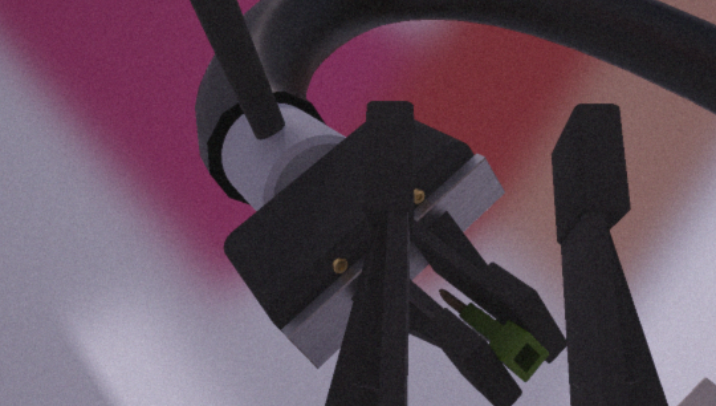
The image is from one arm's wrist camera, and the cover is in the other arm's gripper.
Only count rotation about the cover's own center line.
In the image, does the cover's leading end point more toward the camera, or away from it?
Toward

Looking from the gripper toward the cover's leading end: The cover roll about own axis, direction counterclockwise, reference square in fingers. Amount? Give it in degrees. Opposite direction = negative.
-6.1
